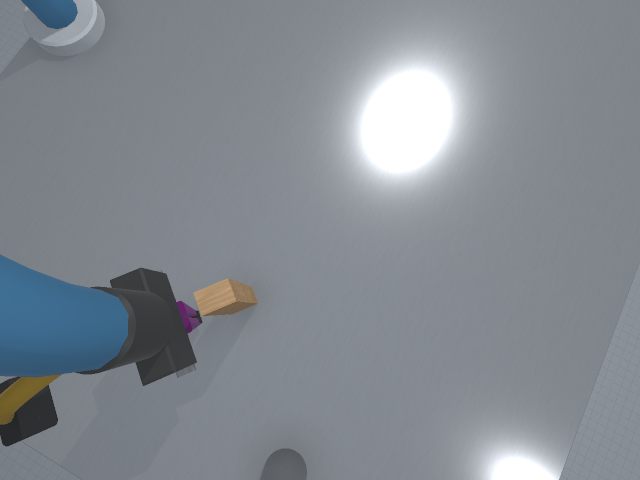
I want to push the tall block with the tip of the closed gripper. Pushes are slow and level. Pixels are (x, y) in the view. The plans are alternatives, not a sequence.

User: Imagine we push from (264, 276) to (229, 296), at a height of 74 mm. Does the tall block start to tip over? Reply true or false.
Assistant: true

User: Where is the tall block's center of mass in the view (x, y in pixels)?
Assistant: (230, 298)

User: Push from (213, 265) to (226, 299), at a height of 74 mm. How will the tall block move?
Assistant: It starts to tip over.
